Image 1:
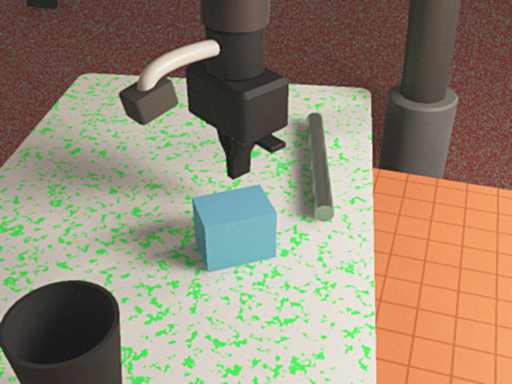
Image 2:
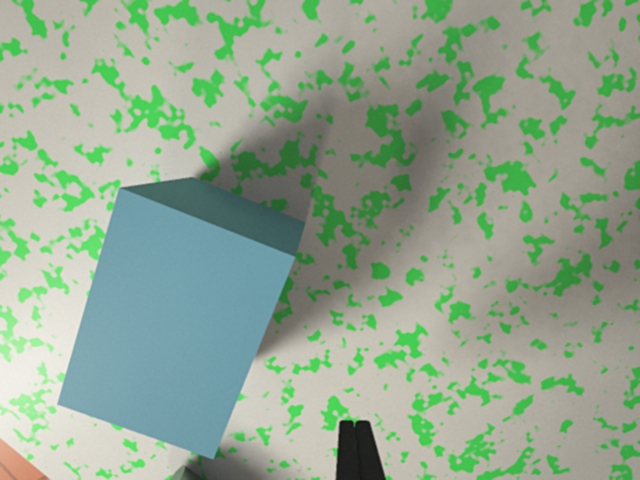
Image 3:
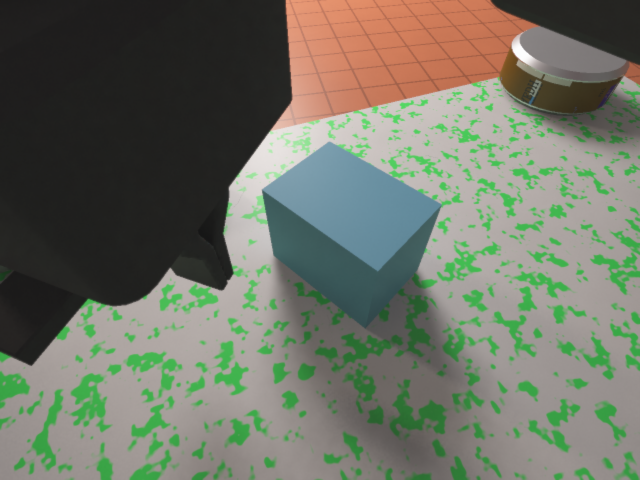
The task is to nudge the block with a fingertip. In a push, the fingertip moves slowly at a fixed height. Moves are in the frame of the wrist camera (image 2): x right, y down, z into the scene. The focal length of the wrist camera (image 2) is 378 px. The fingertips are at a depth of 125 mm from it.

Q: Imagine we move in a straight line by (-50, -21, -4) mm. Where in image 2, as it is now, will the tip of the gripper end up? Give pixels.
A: (198, 391)

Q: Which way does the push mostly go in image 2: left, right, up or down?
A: left

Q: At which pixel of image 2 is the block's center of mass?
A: (201, 298)

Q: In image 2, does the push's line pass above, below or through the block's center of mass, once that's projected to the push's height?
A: Below it

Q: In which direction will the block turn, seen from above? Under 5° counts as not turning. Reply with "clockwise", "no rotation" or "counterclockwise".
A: clockwise

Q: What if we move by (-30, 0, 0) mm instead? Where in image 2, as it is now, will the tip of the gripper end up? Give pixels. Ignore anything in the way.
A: (264, 451)

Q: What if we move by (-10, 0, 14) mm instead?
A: (323, 429)
